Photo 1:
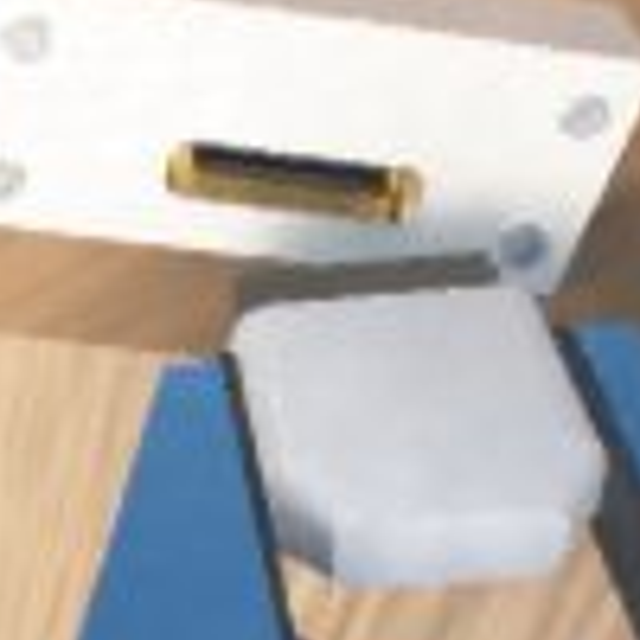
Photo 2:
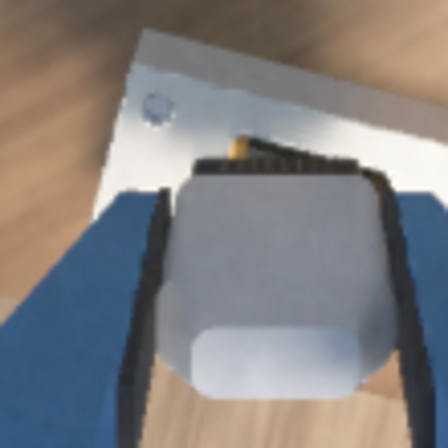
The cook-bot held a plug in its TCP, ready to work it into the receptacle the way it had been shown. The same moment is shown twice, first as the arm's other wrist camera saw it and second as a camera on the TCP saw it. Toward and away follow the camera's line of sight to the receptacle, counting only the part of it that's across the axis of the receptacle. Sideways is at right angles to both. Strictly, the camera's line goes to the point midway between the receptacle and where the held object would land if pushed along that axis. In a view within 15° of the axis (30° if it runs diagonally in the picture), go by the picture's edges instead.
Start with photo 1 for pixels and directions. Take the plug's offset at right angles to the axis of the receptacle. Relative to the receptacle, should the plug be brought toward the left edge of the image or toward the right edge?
It should be brought toward the left edge.
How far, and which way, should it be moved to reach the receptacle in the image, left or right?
3.2 mm left
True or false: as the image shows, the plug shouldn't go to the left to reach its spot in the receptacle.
False
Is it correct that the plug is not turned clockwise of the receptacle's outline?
Yes
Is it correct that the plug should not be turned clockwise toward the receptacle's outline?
No
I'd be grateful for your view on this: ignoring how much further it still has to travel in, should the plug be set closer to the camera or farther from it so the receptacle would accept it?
closer
